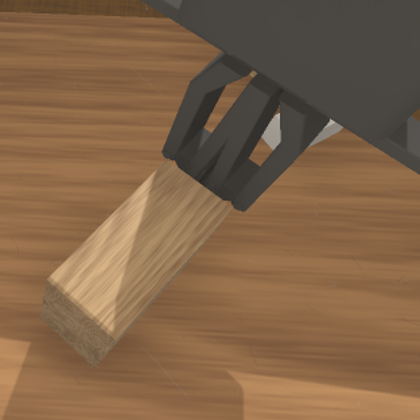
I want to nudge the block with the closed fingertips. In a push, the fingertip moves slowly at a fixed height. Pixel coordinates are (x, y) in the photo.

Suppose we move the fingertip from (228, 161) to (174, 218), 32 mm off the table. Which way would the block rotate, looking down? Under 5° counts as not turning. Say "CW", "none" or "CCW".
none
